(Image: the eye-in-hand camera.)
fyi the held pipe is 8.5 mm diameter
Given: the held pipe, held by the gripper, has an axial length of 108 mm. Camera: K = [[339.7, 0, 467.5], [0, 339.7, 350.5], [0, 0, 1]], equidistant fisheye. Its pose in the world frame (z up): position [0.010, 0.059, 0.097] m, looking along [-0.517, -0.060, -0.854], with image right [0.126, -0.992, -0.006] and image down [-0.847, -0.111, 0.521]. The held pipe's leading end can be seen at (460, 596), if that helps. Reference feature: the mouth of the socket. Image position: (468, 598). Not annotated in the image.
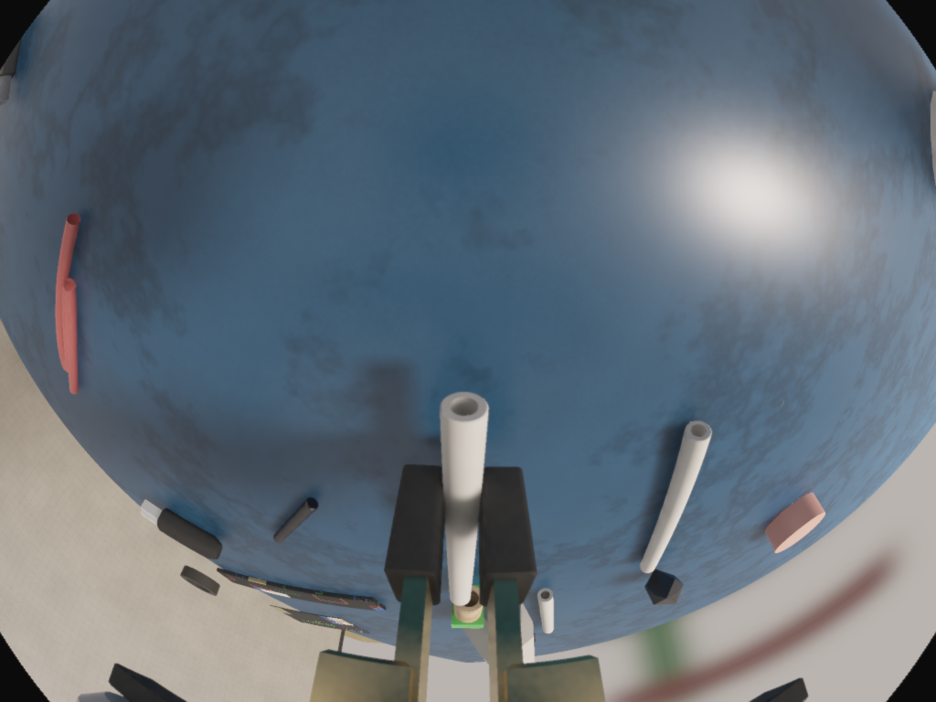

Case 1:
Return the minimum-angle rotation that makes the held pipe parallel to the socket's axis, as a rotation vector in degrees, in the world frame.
[0, 0, 0]

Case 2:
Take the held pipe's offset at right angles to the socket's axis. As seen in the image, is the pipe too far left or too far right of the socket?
Too far left

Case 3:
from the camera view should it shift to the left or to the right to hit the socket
to the right

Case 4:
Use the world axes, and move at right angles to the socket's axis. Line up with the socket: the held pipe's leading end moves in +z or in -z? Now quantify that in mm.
-z, 1.8 mm

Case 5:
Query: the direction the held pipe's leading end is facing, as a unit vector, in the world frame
[-0.99, -0.10, 0.00]

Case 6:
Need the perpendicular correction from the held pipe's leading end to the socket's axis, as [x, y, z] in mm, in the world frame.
[0.4, -3.8, -1.8]

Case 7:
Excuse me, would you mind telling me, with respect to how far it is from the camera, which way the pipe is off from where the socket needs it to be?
Too near the camera

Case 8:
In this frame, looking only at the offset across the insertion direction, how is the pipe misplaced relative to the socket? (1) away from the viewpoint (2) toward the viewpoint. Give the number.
2
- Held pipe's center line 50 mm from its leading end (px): (461, 549)
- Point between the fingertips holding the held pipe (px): (462, 490)
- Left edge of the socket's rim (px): (458, 597)
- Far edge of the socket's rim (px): (469, 589)
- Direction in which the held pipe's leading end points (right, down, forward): [-0.02, 0.85, 0.52]
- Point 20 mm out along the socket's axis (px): (470, 584)
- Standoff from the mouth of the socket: 8.3 mm
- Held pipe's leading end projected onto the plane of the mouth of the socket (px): (460, 601)
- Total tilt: 0°
